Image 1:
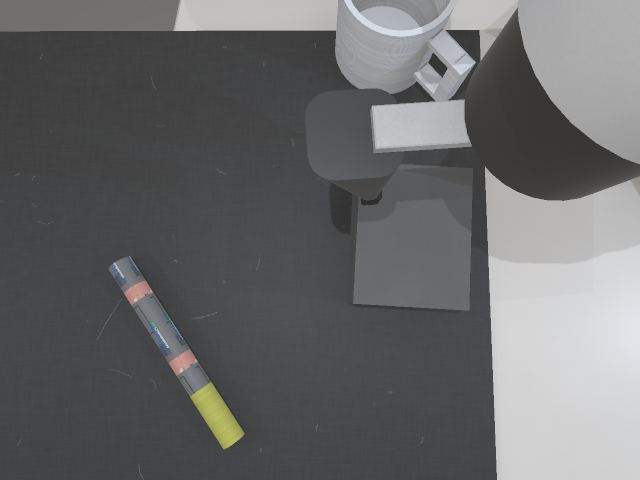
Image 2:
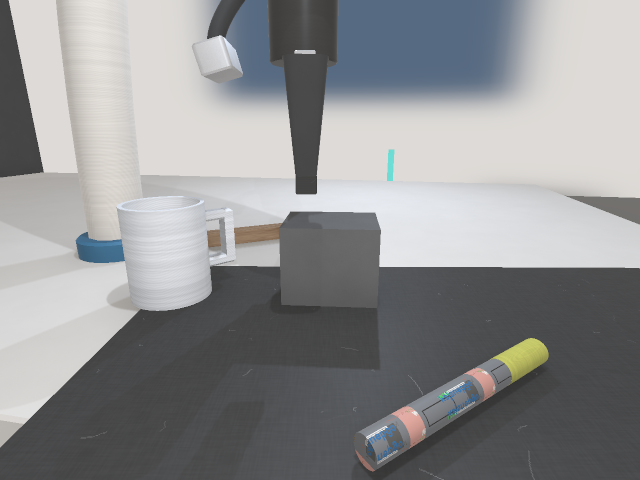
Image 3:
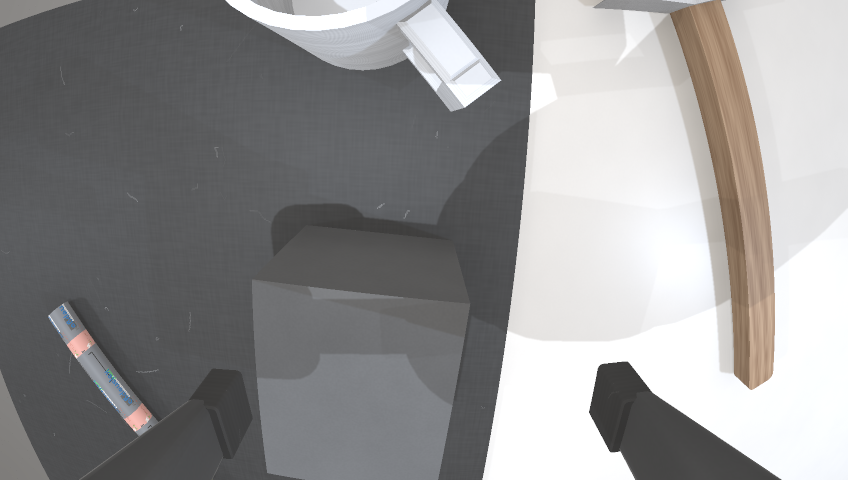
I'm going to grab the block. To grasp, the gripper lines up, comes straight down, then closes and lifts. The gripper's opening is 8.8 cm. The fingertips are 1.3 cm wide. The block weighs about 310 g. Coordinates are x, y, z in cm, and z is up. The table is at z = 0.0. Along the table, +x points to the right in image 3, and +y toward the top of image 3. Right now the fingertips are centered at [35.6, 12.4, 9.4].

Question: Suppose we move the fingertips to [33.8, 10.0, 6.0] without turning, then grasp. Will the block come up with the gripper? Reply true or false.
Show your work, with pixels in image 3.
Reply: Open fingertips: [245, 389] and [496, 391]
Their height above the table: 6.0 cm
Way in: clear.
The fingers overlap it by 0.8 cm from their tips.
Width at the pads: 6.5 cm
Once gripped, the pads press on it about 5° from head-on.
Weight: about 310 g
Center of mass: [363, 353], 0.1 cm horizontally from the middle of where it's gripped
The pads can hold that.
Answer: true
